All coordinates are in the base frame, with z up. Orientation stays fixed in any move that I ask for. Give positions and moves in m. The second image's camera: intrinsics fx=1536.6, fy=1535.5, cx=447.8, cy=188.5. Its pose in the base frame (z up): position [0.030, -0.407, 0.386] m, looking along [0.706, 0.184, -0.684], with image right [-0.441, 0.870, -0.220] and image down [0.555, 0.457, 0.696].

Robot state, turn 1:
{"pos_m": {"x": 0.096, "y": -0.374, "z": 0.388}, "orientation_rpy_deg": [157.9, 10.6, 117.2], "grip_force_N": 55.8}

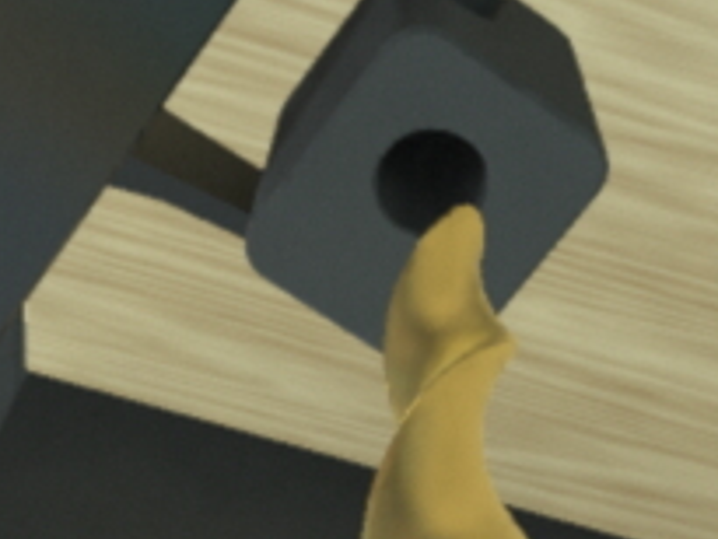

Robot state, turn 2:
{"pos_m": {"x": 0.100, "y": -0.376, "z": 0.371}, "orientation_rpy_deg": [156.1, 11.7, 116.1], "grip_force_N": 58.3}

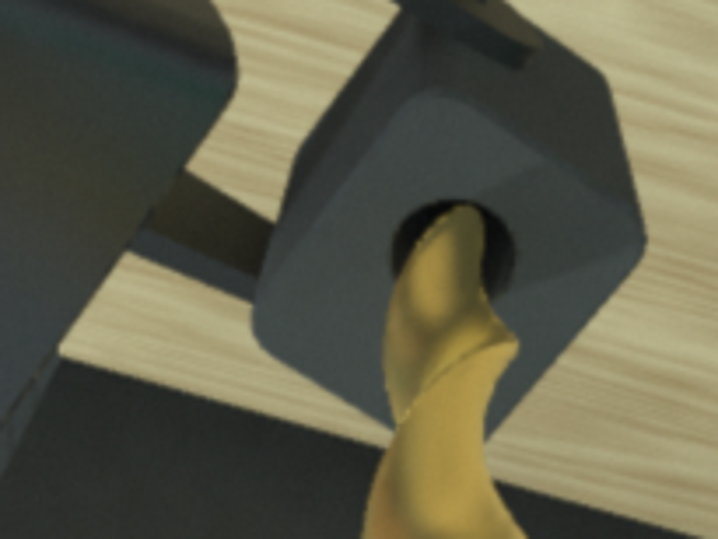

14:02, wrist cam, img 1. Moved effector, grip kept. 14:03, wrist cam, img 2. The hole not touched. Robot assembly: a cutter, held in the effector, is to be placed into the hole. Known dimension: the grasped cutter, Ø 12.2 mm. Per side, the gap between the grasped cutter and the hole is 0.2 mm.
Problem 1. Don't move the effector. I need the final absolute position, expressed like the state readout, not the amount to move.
{"x": 0.100, "y": -0.376, "z": 0.371}
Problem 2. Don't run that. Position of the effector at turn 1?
{"x": 0.096, "y": -0.374, "z": 0.388}
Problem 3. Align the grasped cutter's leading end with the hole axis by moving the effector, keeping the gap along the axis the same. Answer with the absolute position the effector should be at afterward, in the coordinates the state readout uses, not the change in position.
{"x": 0.100, "y": -0.376, "z": 0.371}
